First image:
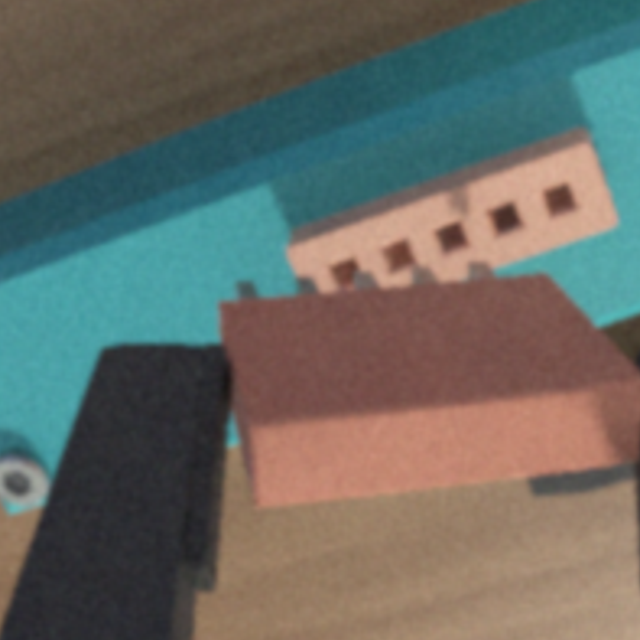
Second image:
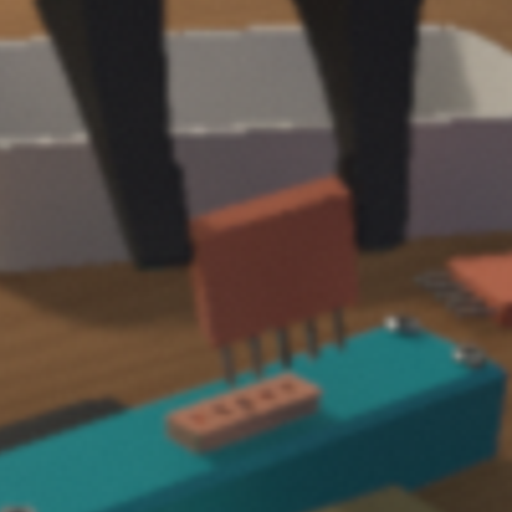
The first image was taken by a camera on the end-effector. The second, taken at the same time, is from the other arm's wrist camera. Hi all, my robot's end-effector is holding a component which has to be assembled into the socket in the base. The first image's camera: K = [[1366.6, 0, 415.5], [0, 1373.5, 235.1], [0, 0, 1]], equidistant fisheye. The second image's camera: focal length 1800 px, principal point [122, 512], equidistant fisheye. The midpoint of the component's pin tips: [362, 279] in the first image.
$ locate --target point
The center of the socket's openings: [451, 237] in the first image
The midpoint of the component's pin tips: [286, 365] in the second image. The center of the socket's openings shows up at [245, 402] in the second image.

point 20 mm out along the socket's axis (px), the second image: [253, 293]
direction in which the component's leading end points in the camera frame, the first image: [-0.22, -0.30, 0.93]
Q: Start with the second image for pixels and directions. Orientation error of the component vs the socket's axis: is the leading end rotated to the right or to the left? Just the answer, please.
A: right
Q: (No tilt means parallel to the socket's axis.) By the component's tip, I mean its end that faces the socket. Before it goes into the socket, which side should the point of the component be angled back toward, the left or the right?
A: It should be angled back toward the left.
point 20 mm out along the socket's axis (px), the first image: [453, 352]
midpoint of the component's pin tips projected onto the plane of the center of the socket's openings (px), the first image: [365, 251]
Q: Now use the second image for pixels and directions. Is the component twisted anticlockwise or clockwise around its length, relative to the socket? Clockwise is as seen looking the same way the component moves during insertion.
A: clockwise
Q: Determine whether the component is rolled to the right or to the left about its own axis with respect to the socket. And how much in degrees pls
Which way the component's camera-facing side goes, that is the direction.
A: 21.8° left
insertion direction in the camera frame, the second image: [-0.03, 0.87, 0.49]
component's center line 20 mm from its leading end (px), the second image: [274, 268]
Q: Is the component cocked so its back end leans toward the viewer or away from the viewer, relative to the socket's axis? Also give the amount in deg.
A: 12.6° toward
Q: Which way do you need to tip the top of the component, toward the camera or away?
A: away
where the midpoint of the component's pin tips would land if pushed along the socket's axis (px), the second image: [284, 394]
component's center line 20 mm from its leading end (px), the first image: [413, 371]
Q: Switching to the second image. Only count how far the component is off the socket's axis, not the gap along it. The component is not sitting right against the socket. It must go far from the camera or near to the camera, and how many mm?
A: Near to the camera, by 4.4 mm.
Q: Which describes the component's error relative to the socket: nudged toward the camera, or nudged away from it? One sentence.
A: It's nudged away from the camera.
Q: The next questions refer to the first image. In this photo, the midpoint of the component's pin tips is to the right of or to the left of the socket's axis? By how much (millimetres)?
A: 7.6 mm left
